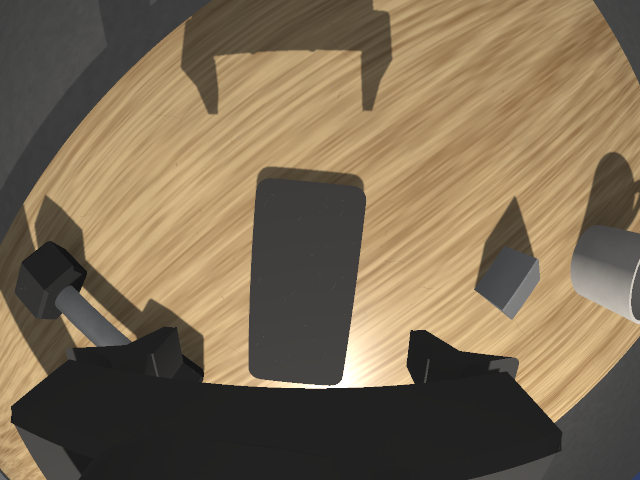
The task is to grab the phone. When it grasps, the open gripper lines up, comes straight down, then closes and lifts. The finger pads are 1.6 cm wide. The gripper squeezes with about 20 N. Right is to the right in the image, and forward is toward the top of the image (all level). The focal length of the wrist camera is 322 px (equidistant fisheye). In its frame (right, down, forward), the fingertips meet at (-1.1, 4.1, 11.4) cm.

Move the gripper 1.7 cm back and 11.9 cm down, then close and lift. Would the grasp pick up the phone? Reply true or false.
true
